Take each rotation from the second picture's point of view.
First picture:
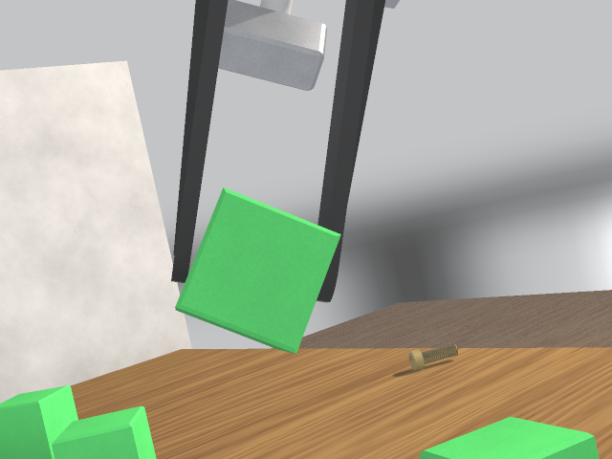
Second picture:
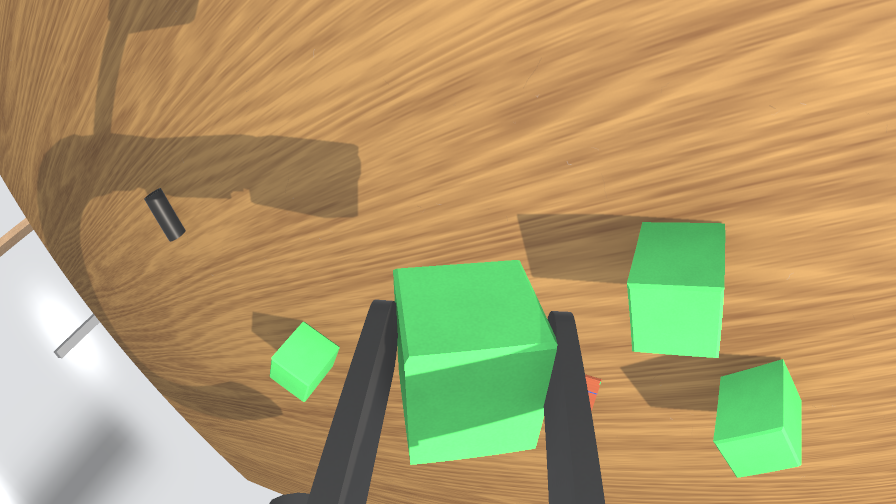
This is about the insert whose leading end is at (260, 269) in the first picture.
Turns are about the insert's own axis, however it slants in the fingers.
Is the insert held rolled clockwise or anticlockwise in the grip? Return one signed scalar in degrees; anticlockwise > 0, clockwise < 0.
14
